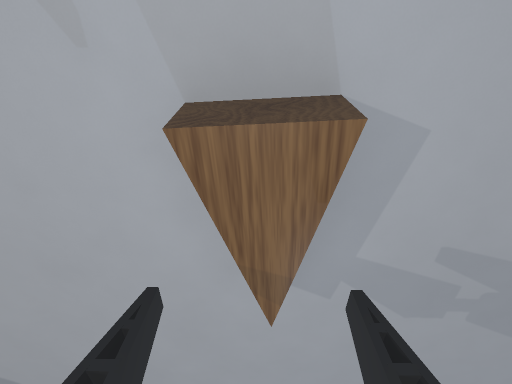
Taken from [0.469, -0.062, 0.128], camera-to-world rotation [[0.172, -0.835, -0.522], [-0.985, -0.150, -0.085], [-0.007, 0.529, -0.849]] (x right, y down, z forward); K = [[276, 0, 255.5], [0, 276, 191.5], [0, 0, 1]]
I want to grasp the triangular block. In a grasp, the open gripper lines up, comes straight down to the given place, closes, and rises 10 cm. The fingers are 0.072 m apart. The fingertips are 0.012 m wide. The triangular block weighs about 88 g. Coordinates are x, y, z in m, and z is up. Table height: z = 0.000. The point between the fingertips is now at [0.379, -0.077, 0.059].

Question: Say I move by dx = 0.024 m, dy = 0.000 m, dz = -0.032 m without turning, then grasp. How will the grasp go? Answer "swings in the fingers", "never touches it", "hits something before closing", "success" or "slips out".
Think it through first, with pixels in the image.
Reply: Open fingertips: [183, 200] and [348, 202]
Their height above the table: 0.027 m
Way in: clear.
The fingers overlap it by 0.008 m from their tips.
Width at the pads: 0.051 m
Once gripped, the pads press on it about 15° from head-on.
Weight: about 88 g
Center of mass: [266, 193], 0.002 m horizontally from the middle of where it's gripped
The pads can hold that.
Answer: success
